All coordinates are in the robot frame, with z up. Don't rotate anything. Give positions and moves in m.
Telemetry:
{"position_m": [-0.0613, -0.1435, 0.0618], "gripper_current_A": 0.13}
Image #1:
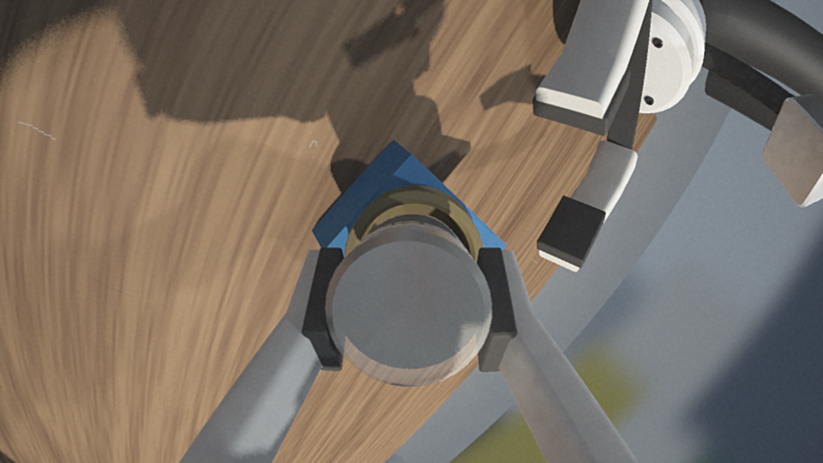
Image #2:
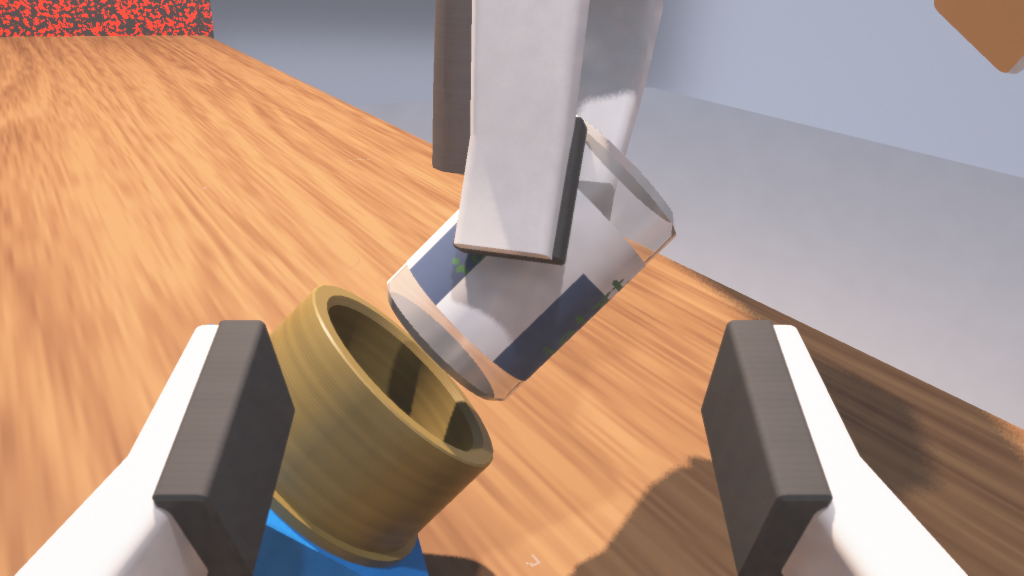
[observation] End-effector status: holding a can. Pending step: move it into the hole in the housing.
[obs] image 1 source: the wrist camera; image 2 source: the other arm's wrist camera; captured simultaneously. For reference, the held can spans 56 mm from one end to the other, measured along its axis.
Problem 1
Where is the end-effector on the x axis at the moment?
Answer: -0.0613

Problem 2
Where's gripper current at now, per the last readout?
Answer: 0.13 A
